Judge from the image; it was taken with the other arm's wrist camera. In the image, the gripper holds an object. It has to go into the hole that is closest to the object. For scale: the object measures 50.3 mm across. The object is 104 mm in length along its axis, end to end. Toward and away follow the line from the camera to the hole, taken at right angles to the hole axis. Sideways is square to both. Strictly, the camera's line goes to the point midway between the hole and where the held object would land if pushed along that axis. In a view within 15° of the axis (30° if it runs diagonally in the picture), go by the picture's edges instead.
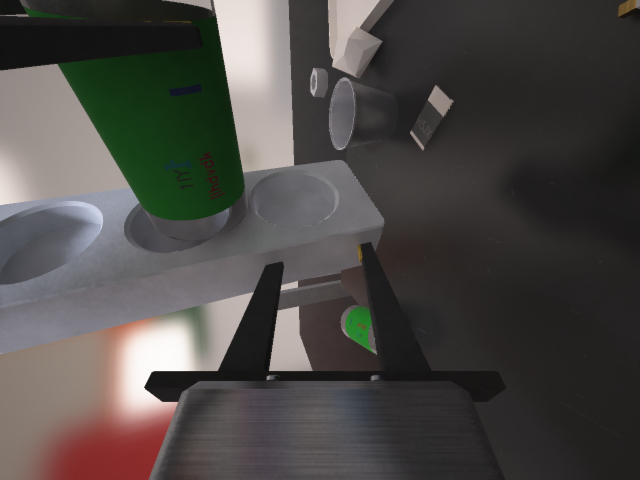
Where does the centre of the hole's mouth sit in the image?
x=180, y=214
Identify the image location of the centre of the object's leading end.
x=202, y=210
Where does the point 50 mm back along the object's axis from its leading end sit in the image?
x=170, y=118
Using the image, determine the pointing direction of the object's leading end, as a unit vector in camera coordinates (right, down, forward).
[-0.09, 0.66, 0.74]
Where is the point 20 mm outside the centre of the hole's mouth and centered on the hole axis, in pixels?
x=165, y=184
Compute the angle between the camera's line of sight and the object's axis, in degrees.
51°
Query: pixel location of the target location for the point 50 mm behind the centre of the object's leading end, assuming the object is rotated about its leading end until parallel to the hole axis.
x=163, y=119
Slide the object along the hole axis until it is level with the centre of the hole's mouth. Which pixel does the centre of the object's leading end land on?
x=203, y=211
